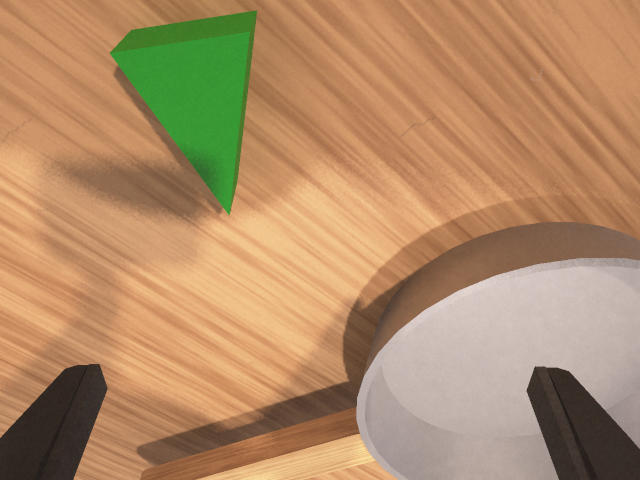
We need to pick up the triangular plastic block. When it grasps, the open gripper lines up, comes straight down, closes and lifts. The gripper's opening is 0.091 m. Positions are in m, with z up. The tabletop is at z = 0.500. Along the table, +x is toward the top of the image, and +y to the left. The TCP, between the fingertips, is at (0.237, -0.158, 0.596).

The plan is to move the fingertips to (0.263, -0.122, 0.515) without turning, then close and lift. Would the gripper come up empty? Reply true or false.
false

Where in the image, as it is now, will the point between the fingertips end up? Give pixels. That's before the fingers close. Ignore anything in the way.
(199, 108)

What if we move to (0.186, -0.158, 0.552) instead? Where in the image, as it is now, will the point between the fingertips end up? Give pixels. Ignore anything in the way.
(318, 372)

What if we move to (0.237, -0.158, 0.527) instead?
(318, 201)
